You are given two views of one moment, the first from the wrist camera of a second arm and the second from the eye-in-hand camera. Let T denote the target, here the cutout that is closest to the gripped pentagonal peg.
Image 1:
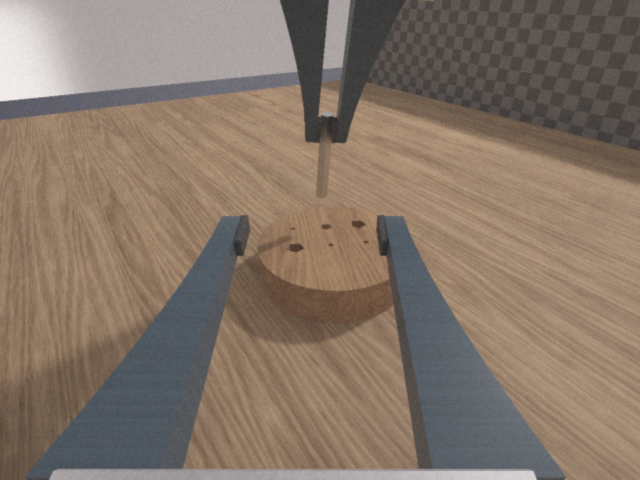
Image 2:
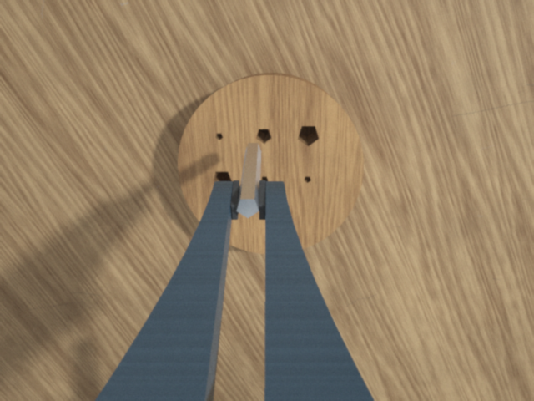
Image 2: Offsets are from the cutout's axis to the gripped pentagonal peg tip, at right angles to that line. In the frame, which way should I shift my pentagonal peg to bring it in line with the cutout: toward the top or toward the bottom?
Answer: top
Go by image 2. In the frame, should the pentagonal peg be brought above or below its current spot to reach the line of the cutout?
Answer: Above
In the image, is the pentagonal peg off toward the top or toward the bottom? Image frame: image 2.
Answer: Bottom
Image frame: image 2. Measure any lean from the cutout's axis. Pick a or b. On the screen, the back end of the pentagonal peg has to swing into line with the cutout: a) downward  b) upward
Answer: b
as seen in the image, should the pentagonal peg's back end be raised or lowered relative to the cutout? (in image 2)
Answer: it should be raised.
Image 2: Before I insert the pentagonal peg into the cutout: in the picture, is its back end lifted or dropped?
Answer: Dropped
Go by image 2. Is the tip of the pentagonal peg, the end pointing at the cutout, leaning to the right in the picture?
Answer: No
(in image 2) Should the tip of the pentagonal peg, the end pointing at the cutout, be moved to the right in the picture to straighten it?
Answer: Yes
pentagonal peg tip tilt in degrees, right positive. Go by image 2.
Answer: -3
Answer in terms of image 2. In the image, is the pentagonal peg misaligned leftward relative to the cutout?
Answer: Yes
